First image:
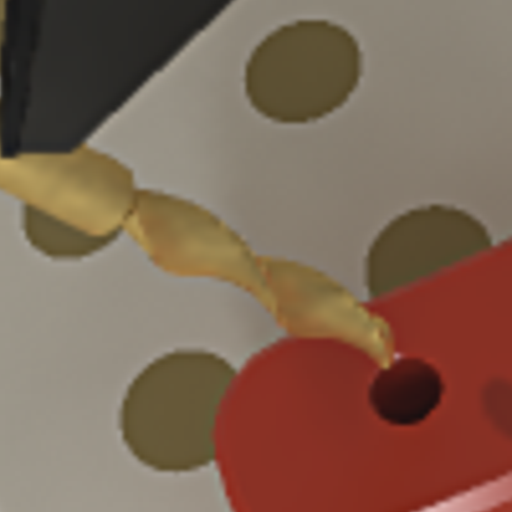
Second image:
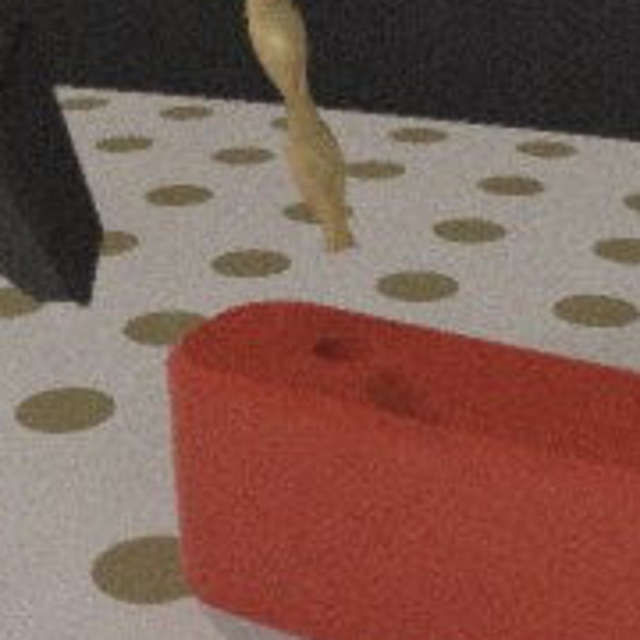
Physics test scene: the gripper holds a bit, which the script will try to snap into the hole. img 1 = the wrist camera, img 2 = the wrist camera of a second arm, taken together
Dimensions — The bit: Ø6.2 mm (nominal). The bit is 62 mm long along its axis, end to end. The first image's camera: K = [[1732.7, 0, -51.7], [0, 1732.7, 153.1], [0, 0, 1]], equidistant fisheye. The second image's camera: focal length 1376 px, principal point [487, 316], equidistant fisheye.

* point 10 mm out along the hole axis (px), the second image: [345, 266]
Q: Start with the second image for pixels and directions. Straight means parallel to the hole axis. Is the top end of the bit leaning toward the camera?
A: No
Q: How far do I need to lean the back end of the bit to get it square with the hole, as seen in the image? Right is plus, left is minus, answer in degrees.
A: 17°
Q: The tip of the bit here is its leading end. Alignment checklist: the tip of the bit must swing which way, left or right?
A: left
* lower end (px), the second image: [343, 250]
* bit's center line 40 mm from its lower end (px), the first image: [59, 174]
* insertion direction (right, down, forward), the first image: [0.42, 0.50, 0.76]
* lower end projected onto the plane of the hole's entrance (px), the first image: [405, 391]
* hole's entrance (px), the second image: [345, 347]
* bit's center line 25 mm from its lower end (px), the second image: [280, 40]
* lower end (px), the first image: [380, 342]
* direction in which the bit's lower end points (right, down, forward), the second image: [0.29, 0.96, 0.05]
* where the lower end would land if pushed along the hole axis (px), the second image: [343, 348]
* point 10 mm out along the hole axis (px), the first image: [385, 348]
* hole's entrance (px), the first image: [406, 389]
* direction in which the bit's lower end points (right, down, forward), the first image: [0.78, 0.39, 0.49]
